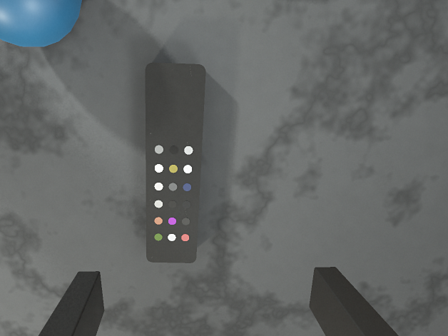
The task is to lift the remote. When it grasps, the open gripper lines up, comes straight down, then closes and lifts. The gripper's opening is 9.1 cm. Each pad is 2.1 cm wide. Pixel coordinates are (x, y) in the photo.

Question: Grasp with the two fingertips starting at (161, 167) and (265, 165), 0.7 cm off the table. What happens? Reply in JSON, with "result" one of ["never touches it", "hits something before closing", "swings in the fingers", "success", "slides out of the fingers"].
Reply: {"result": "hits something before closing"}
